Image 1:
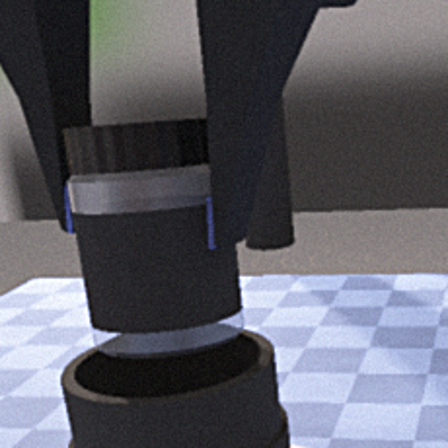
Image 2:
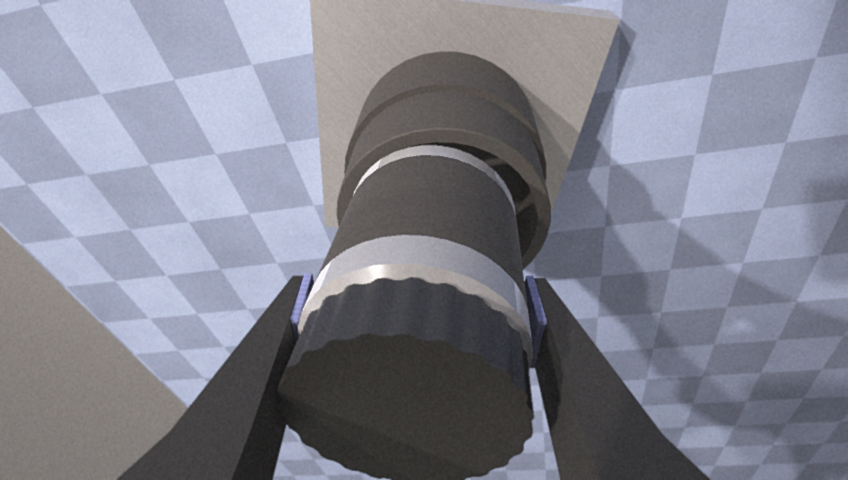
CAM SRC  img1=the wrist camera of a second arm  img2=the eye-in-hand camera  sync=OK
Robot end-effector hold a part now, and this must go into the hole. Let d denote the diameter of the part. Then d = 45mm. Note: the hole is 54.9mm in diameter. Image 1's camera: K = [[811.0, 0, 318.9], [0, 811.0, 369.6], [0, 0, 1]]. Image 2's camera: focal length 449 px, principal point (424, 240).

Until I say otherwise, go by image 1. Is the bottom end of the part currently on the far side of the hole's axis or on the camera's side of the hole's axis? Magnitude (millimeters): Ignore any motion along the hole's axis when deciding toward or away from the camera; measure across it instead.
Far side, 7 mm
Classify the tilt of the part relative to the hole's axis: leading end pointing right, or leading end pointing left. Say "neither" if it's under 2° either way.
neither
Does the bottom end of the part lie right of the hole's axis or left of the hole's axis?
Right
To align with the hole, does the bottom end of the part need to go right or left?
Left
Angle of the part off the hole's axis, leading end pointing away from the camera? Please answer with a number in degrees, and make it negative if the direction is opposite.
-5
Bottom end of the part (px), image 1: (170, 338)
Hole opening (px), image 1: (169, 359)
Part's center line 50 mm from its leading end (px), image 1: (148, 167)
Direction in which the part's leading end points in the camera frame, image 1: [0.07, 0.95, 0.30]
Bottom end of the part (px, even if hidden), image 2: (432, 217)
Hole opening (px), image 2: (442, 225)
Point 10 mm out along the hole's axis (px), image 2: (441, 248)
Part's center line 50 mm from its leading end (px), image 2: (412, 362)
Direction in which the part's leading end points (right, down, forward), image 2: [0.09, -0.59, 0.80]
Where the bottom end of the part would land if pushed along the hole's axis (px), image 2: (433, 208)
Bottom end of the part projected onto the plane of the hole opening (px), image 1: (172, 351)
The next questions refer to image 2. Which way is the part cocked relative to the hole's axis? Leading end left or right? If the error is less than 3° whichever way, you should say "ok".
ok
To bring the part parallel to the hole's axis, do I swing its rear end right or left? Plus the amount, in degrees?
Right, 2°
